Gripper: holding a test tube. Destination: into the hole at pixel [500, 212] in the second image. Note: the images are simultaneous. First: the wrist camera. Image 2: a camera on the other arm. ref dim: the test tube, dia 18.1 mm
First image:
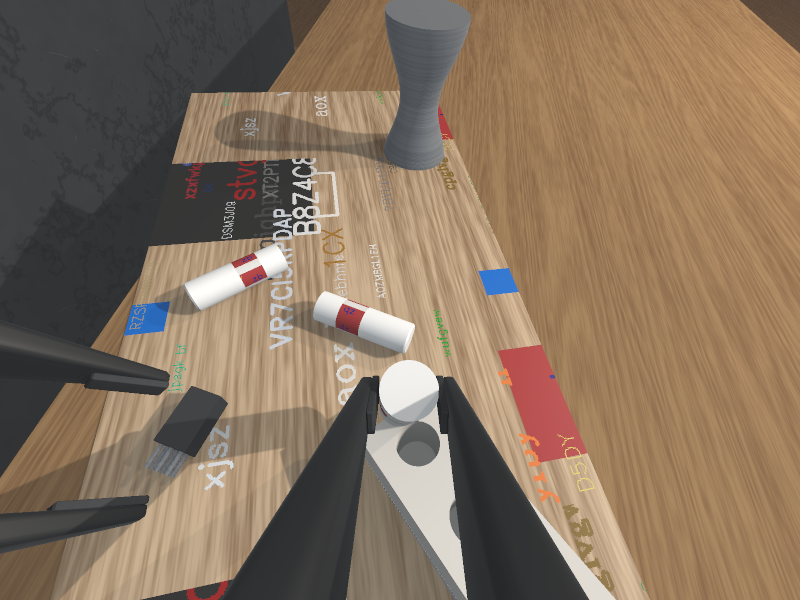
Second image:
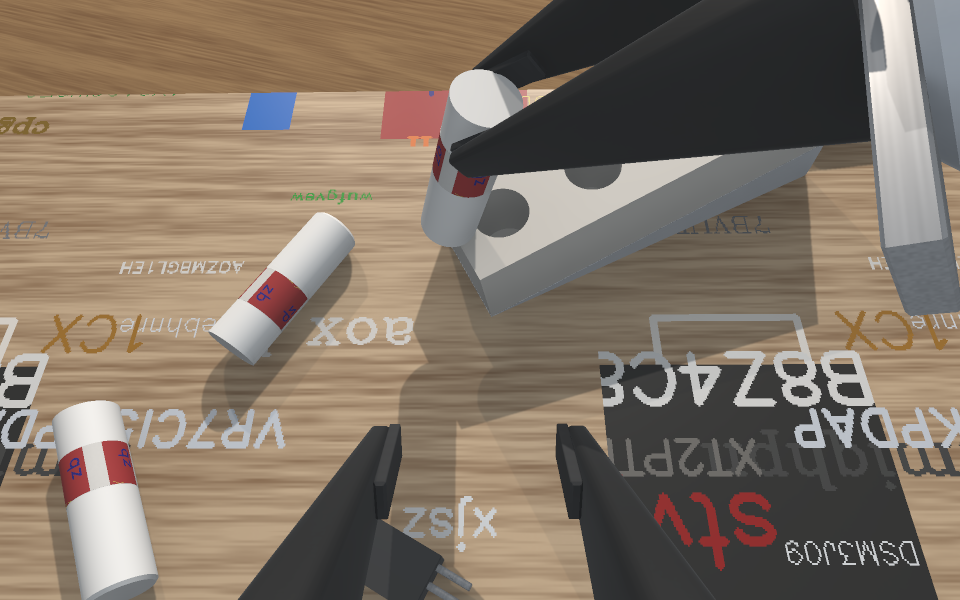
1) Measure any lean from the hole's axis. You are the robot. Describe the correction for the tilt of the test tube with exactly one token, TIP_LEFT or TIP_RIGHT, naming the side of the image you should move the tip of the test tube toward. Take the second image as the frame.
TIP_RIGHT
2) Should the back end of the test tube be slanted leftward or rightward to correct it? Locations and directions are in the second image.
It should be slanted leftward.
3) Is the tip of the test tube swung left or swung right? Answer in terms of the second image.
It's swung left.
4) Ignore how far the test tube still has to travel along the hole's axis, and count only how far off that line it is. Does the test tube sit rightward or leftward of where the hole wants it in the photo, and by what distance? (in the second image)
Leftward, 17.4 mm
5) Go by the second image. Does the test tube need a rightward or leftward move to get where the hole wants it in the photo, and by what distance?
Rightward, 17.4 mm
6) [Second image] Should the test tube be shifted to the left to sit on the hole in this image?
No
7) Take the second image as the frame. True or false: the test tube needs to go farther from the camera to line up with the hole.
True
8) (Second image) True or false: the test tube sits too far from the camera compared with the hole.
False
